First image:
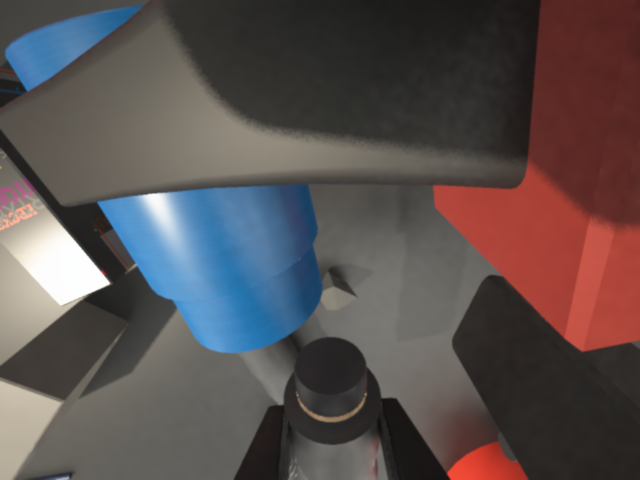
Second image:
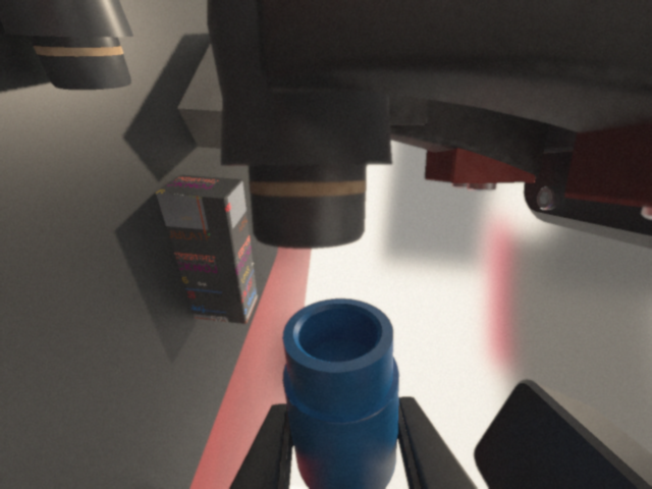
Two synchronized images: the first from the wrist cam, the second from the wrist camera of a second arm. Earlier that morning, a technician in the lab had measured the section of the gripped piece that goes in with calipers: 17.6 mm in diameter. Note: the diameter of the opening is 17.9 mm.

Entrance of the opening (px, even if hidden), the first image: (258, 297)
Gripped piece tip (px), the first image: (329, 362)
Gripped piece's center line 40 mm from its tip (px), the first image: (336, 457)
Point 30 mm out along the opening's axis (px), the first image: (296, 391)
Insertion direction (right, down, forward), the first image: [-0.19, -0.85, -0.49]
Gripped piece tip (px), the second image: (309, 234)
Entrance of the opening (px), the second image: (337, 328)
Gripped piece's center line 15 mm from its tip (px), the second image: (307, 135)
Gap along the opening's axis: 26 mm
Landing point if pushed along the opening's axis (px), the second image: (321, 360)
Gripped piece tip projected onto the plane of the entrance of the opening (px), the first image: (306, 277)
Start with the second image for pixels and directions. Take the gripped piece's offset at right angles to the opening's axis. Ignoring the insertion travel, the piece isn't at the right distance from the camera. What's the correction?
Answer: Move it farther from the camera.
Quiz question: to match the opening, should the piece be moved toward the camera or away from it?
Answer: Away from it
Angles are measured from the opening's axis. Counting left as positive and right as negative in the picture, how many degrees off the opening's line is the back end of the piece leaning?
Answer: -4°
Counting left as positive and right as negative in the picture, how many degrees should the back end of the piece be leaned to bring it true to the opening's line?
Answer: 4°
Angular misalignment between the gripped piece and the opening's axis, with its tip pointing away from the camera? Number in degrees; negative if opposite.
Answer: -8
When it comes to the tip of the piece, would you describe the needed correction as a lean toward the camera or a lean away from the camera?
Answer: Away
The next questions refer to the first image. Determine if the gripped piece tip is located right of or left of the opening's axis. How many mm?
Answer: Right, 10 mm
